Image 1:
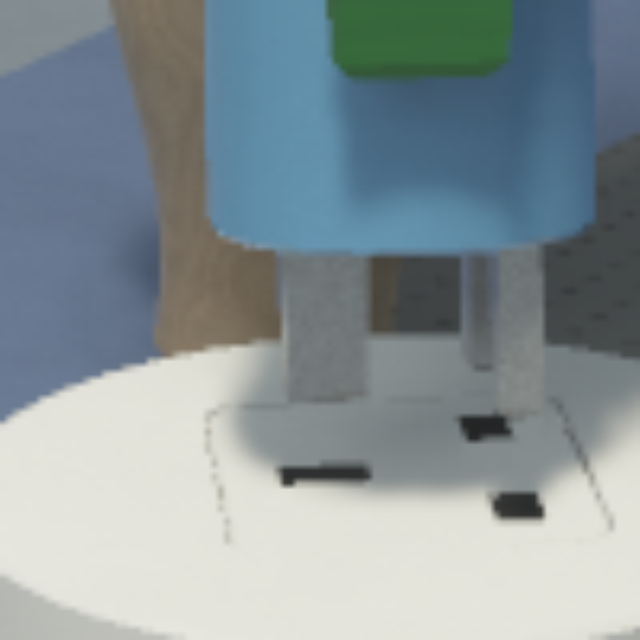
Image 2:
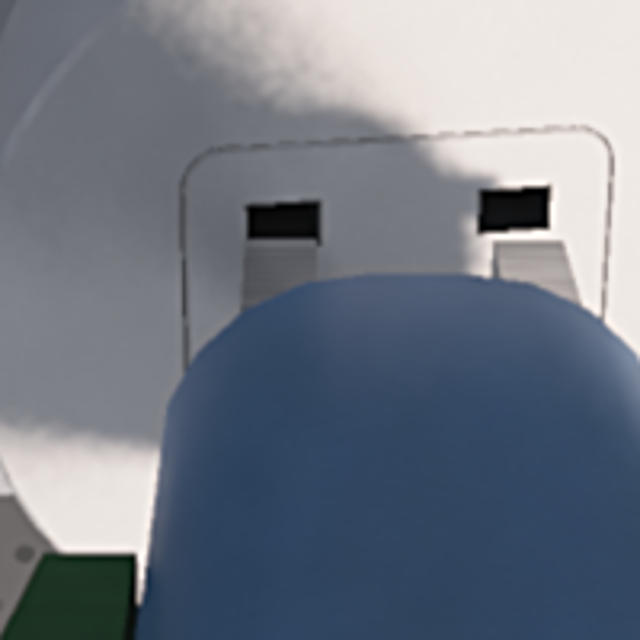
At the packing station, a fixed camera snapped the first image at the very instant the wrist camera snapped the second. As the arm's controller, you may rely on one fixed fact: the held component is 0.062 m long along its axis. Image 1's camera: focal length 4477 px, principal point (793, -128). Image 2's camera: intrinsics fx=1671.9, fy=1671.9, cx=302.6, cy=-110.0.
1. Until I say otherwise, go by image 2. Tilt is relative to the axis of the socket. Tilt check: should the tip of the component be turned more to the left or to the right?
left

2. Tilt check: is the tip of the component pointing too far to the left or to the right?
right

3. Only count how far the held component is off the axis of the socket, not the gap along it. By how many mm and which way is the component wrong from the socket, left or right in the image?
1.0 mm left
